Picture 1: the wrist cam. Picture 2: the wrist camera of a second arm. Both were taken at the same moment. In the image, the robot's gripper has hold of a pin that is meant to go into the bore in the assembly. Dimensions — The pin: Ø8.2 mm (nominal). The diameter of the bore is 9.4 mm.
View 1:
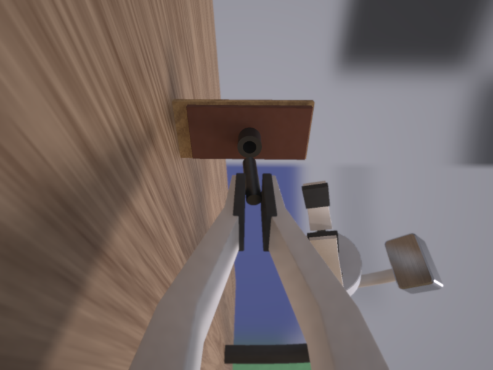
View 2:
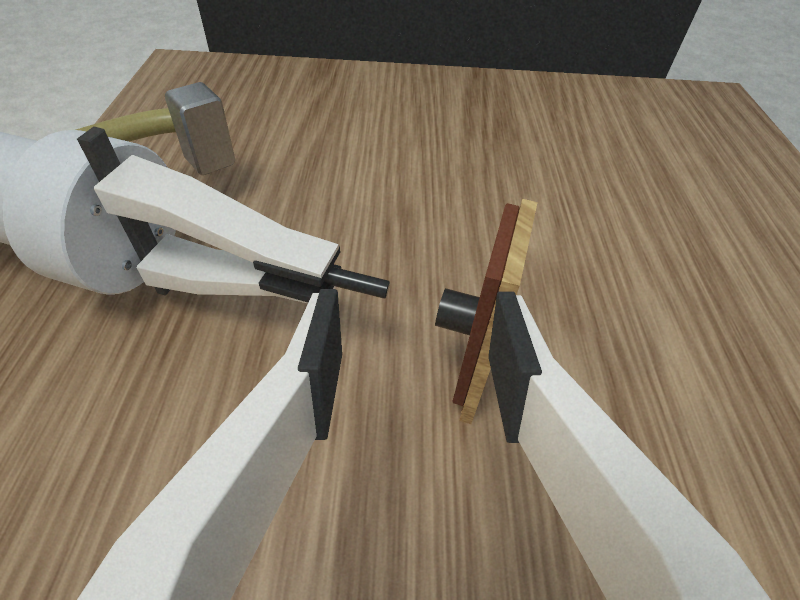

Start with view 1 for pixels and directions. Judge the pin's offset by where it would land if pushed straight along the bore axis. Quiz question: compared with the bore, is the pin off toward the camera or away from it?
Toward it

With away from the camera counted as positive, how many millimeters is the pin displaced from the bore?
-1.7 mm

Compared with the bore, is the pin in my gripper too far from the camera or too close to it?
It's too close to the camera.

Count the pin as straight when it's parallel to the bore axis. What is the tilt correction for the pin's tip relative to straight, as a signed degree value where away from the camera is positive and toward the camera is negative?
+5°

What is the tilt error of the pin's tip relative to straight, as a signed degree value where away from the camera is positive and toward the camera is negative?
-5°

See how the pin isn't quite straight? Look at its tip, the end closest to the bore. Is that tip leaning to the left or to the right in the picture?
Left

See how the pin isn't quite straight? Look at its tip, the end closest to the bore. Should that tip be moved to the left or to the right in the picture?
Right
